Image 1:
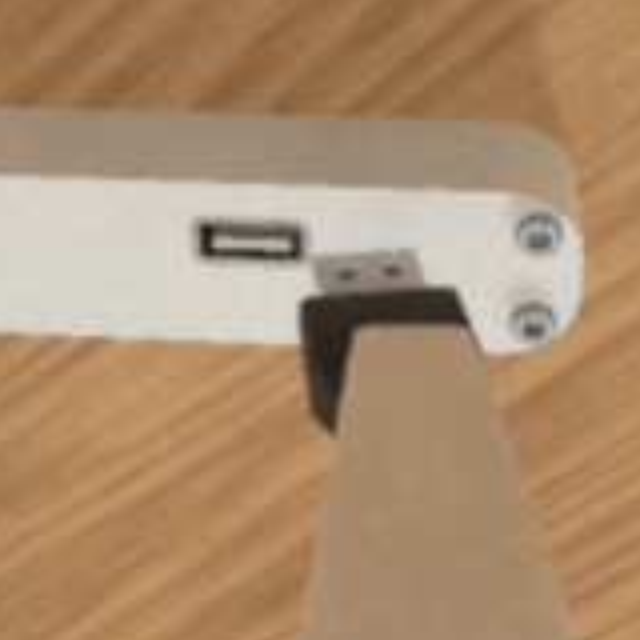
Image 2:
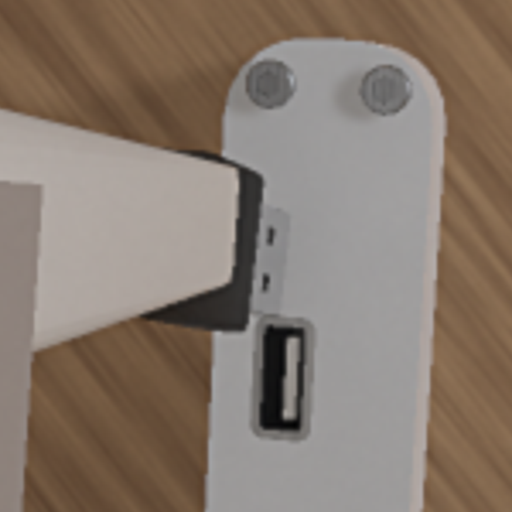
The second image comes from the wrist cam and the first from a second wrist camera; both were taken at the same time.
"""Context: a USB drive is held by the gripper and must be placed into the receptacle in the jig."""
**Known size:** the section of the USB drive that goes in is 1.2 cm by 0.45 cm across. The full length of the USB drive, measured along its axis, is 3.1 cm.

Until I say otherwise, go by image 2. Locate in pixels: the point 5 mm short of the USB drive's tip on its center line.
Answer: (251, 258)
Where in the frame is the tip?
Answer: (268, 264)
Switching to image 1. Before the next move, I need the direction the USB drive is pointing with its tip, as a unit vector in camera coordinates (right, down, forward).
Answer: [-0.13, -0.30, 0.94]
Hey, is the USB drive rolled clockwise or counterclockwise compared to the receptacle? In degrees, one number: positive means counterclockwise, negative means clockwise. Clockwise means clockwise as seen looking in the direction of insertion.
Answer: 0
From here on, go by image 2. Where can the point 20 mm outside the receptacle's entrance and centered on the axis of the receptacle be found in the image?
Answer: (247, 411)
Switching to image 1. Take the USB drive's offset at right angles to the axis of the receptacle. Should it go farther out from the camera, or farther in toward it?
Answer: Farther out from the camera, 3.7 mm.
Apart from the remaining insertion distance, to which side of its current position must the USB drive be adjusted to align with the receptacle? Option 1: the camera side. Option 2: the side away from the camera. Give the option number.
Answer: 2
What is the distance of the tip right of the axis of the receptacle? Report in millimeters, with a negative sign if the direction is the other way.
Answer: 13.8
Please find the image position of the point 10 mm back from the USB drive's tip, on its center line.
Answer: (375, 309)
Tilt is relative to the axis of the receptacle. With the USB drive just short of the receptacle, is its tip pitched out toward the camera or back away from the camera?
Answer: Back away from the camera
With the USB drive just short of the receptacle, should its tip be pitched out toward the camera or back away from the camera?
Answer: Out toward the camera
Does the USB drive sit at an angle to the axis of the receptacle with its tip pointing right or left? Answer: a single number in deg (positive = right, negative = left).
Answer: -10
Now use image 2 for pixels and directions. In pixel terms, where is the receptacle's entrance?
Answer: (282, 378)
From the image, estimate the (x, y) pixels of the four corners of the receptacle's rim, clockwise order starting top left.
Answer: (264, 324), (306, 327), (301, 432), (258, 428)
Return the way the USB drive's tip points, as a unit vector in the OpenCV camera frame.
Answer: [0.39, 0.14, 0.91]
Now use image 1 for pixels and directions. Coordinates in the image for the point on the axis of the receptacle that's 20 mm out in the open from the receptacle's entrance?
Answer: (224, 354)
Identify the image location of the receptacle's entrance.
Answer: (250, 242)
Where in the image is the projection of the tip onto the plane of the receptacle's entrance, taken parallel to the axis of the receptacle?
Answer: (367, 237)
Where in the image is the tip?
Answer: (363, 268)
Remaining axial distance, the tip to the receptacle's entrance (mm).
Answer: 5.8 mm
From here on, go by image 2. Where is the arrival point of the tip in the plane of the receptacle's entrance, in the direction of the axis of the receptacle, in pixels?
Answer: (277, 258)
